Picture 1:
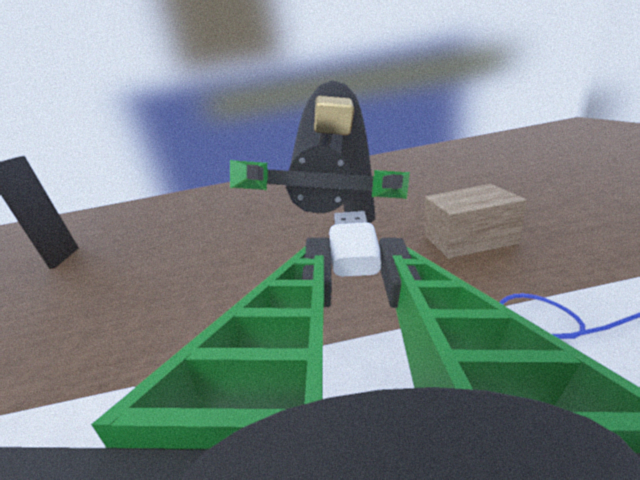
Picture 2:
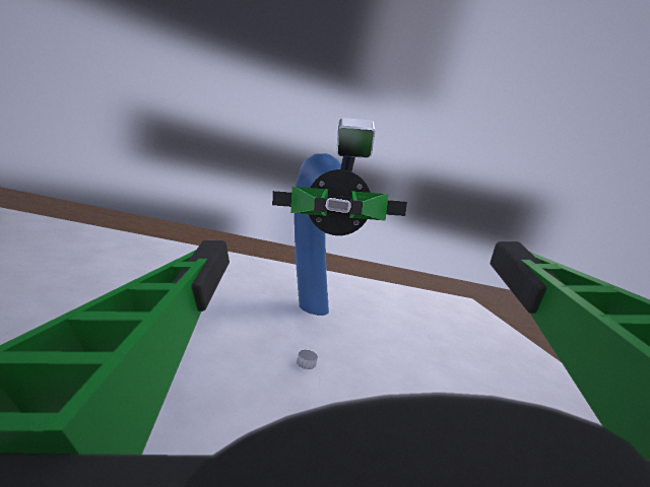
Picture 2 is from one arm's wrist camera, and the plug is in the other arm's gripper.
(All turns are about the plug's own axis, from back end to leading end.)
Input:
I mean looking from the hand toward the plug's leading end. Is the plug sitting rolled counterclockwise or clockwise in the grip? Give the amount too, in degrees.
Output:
counterclockwise, 4°
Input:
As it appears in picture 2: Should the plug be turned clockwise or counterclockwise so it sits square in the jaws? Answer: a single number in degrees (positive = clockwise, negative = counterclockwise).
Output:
-4
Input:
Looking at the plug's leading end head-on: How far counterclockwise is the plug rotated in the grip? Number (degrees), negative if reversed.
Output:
-4
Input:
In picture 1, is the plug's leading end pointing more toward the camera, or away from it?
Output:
away
